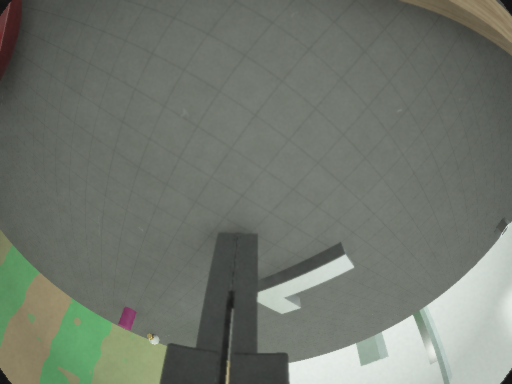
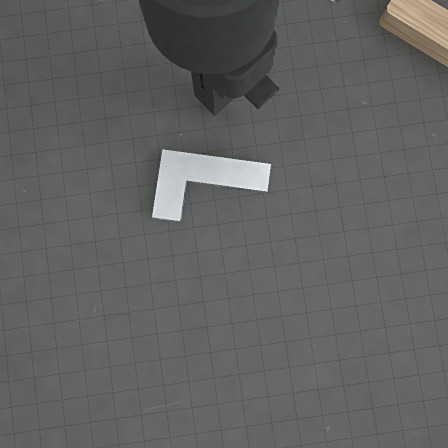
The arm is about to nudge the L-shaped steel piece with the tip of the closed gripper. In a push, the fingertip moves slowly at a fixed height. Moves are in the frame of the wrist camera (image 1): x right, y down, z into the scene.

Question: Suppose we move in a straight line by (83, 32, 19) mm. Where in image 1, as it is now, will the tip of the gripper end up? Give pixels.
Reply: (347, 272)

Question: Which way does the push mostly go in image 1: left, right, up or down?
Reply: right

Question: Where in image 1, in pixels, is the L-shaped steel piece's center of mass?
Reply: (293, 285)

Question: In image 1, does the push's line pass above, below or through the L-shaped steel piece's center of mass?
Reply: Above it

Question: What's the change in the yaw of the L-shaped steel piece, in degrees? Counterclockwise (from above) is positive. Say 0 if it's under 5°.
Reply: -41

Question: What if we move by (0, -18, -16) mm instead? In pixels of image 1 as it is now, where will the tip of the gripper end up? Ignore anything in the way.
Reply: (235, 220)
